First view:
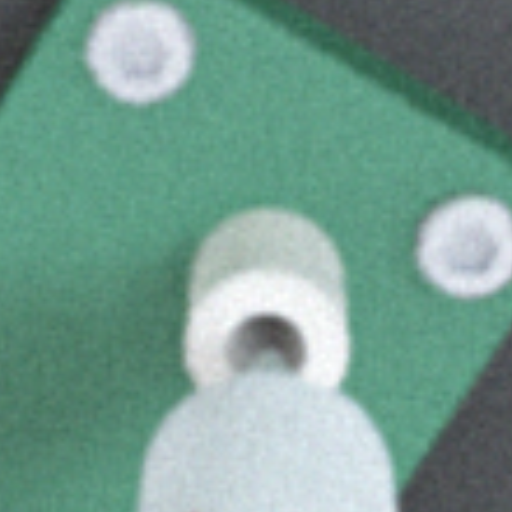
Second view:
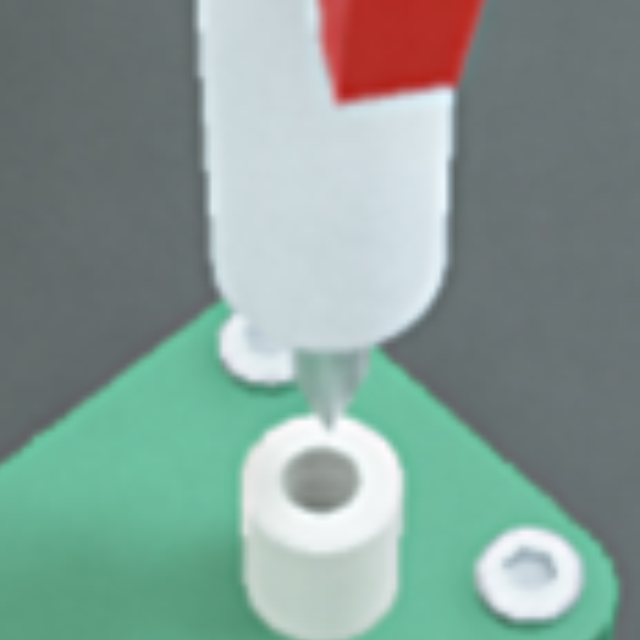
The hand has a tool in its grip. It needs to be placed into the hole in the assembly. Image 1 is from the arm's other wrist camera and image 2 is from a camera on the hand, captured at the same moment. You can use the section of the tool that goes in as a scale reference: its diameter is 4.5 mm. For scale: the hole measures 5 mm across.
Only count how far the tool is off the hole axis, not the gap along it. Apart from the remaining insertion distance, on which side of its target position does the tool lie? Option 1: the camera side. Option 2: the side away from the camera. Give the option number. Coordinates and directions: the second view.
2
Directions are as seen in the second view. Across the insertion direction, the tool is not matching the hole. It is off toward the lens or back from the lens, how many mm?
Back from the lens, 1.2 mm.
